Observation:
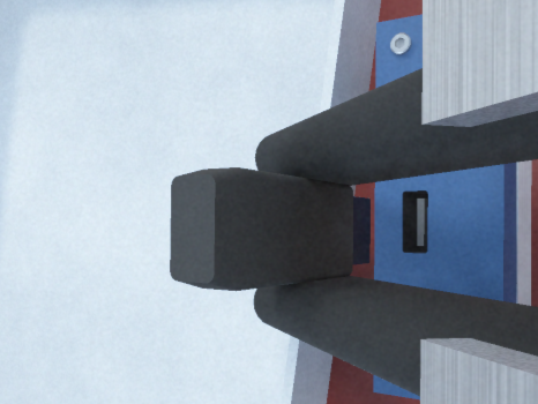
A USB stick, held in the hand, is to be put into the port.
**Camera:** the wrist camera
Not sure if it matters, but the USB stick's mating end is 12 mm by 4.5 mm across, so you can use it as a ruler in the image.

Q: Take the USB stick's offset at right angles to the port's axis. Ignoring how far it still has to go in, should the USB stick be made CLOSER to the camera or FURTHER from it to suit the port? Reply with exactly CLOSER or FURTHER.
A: CLOSER

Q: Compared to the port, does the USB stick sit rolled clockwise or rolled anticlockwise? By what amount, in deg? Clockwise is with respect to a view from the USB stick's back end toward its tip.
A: 0°

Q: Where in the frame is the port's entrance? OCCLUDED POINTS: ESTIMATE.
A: (414, 221)

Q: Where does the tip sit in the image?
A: (359, 230)

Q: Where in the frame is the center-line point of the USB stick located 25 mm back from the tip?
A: (297, 229)

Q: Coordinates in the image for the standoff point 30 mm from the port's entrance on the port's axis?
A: (358, 219)

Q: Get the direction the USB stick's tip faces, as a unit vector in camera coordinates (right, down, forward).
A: [0.58, 0.02, 0.81]

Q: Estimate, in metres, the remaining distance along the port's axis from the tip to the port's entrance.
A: 0.0171 m

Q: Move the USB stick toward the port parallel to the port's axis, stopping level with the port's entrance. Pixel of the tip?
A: (390, 231)
